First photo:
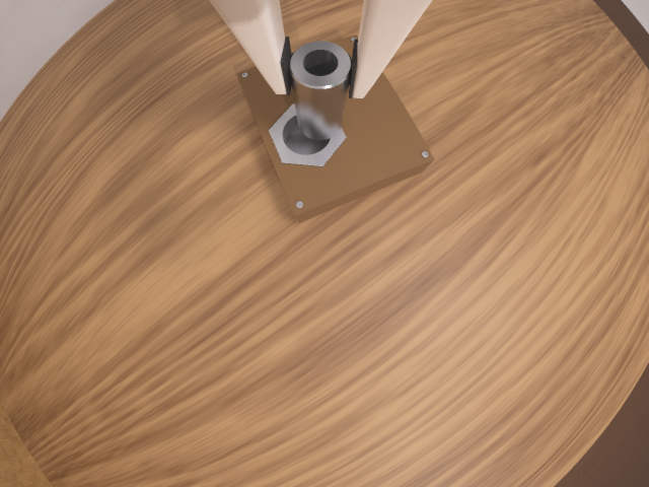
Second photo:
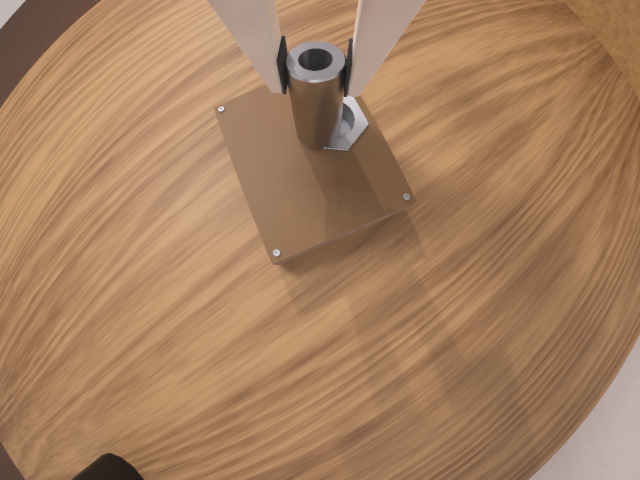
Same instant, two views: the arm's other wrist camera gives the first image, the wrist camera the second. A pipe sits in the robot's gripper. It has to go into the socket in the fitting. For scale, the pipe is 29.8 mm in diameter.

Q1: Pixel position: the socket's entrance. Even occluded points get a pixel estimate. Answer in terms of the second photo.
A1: x=331, y=118

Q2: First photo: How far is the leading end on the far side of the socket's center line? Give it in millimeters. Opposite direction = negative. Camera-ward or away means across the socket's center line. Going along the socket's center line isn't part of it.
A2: 8.2

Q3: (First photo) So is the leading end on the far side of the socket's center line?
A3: Yes

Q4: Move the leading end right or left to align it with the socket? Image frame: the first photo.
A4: Left

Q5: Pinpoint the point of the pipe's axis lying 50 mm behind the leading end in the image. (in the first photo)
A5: x=320, y=80

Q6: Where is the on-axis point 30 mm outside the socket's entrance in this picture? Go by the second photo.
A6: x=332, y=94

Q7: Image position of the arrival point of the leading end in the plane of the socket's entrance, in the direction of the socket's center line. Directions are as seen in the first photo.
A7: x=320, y=121

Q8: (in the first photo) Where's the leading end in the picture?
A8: x=320, y=120

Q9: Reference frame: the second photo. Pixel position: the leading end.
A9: x=318, y=129

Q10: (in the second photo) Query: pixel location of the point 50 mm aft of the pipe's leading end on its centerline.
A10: x=316, y=80

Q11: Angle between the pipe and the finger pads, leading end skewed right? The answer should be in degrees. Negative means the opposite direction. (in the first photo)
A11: -1

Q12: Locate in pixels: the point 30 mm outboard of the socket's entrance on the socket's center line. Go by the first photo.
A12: x=303, y=109

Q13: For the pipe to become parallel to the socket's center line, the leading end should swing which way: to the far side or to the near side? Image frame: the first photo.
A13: Near side

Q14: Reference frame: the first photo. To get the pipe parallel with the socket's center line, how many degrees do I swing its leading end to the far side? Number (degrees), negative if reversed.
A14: -4

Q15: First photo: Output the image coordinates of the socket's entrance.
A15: x=306, y=132

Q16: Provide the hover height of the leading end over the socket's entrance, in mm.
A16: 1.3 mm

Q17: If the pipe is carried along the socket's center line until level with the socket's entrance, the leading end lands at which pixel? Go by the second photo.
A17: x=318, y=130

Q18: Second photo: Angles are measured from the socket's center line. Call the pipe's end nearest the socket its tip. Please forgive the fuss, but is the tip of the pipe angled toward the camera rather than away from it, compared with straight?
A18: Yes

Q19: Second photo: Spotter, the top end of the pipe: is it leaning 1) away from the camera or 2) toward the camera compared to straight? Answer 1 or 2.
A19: 1
